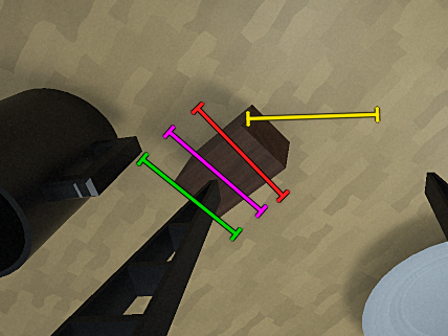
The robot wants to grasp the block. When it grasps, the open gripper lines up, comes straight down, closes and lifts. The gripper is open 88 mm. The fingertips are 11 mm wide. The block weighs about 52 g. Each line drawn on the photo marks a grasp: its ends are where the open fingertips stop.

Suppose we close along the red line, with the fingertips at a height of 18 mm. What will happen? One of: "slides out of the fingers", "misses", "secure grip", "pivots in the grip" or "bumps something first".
secure grip
